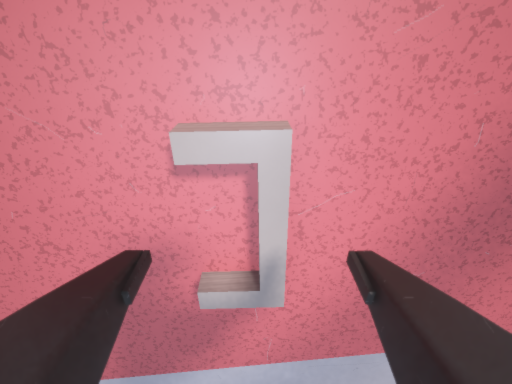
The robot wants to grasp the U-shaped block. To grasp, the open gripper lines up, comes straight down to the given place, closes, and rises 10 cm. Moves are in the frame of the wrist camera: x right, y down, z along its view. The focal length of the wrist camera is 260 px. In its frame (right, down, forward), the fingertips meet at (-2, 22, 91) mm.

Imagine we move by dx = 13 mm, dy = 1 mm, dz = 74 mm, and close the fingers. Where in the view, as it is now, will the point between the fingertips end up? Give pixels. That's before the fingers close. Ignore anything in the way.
(272, 228)

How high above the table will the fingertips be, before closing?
12 mm

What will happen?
It's held firmly, and lifts cleanly.

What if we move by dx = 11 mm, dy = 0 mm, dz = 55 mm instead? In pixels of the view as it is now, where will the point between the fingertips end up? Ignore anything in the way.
(272, 231)

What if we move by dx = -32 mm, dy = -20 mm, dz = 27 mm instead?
(179, 197)

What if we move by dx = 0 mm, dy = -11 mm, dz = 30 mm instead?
(251, 215)

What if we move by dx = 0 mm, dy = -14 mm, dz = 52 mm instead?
(252, 206)
